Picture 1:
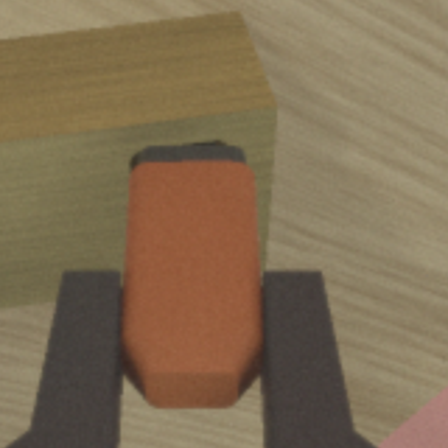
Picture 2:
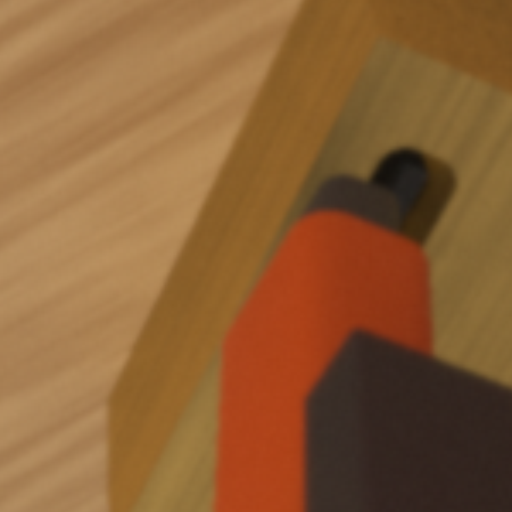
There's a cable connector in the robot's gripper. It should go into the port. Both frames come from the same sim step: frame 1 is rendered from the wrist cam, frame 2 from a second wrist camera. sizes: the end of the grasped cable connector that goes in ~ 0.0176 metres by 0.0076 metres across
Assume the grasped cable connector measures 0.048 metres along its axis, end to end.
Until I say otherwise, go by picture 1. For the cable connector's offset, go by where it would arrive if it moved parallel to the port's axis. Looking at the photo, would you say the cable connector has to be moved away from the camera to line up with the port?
Yes
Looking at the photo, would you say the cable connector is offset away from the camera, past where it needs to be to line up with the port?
No
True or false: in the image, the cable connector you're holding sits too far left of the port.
False
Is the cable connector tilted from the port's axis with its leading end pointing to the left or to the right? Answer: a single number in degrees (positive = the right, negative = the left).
11
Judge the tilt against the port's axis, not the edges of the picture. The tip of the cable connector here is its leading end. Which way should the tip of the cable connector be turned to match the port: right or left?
Left
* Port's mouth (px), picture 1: [180, 163]
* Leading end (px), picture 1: [192, 162]
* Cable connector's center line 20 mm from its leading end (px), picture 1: [192, 247]
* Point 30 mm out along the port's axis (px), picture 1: [214, 283]
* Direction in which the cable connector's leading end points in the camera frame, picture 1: [0.02, -0.79, 0.62]
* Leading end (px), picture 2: [324, 252]
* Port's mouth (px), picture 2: [384, 235]
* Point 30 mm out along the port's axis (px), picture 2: [424, 414]
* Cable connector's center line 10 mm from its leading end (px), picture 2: [323, 327]
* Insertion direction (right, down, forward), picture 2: [-0.07, -0.67, 0.74]
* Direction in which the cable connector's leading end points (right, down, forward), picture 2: [0.02, -0.79, 0.62]
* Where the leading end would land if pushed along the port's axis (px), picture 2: [315, 202]
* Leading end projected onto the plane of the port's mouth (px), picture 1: [182, 128]
